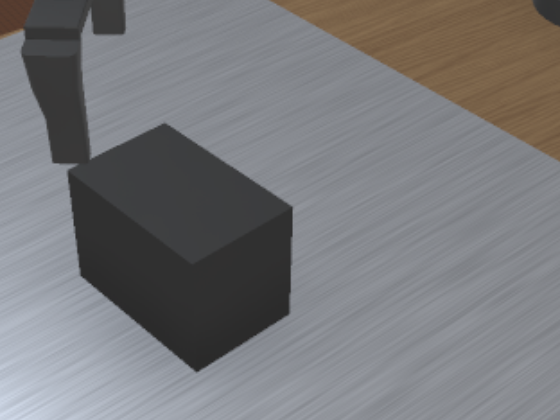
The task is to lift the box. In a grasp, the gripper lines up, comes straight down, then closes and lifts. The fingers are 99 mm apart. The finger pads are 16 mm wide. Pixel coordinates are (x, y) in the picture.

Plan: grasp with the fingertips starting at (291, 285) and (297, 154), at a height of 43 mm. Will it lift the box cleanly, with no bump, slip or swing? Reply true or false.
false
